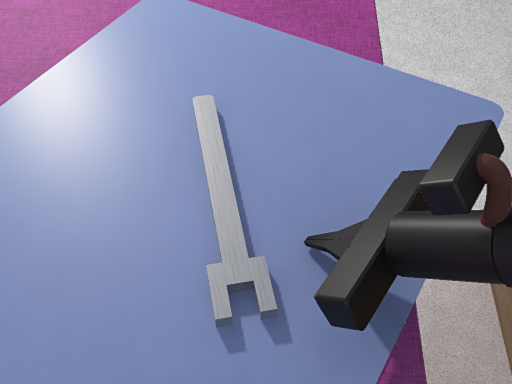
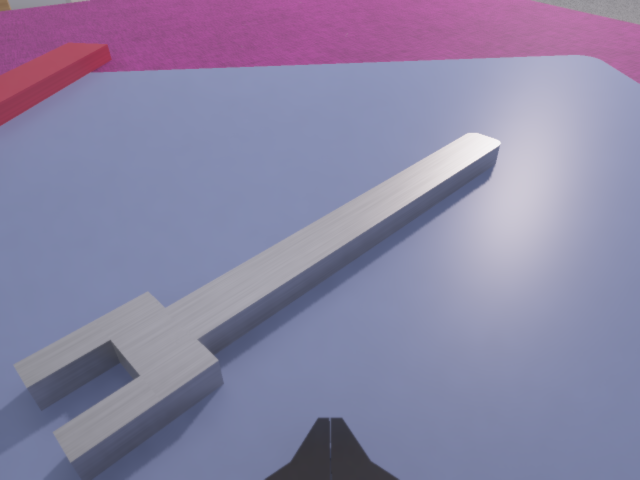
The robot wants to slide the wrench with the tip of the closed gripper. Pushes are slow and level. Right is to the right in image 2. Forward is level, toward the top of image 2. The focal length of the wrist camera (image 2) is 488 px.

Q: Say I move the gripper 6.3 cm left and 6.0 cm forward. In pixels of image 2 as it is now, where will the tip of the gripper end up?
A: (171, 290)

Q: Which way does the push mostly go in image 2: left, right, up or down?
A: left

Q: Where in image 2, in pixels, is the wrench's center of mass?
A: (316, 252)

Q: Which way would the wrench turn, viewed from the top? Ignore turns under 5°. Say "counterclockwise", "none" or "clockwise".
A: clockwise

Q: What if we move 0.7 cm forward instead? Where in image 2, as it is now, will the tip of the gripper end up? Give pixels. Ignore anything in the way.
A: (329, 401)
